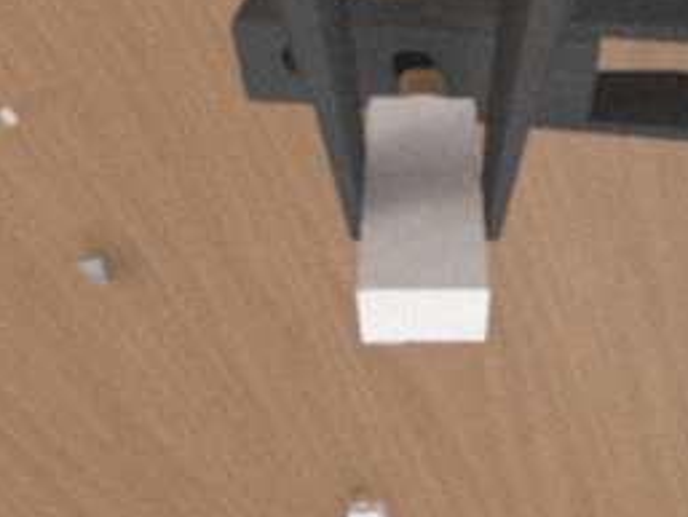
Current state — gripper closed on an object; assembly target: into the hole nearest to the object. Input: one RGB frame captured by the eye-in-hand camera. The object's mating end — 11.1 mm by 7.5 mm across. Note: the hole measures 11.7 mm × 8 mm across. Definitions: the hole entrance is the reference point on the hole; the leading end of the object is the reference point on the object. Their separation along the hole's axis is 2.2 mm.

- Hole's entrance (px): [413, 67]
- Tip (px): [422, 82]
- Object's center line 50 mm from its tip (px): [422, 204]
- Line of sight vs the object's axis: 29.9°
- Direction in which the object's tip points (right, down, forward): [-0.02, -0.82, 0.57]
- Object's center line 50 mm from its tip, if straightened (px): [399, 202]
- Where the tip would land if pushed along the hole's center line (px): [423, 78]
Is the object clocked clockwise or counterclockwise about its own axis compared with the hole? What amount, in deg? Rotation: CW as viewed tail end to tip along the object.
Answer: 0.0°
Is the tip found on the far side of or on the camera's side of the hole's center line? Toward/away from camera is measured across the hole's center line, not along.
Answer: Far side
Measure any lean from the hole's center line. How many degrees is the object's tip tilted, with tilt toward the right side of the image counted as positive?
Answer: -6.0°
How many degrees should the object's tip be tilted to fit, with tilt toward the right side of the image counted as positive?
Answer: 6.0°
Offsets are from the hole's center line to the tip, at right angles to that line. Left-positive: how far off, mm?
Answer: -3 mm
